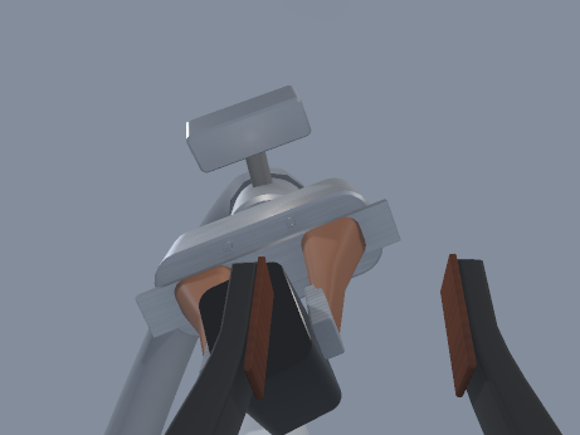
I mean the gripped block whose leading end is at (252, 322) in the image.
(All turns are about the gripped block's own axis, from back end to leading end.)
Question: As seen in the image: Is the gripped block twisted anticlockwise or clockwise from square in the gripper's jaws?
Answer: anticlockwise
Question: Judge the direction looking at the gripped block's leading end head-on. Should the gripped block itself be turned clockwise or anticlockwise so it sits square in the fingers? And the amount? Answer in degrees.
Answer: clockwise, 4°
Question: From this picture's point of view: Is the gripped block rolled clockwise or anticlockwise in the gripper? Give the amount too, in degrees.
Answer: anticlockwise, 4°
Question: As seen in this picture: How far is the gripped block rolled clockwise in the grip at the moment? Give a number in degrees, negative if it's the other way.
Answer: -4
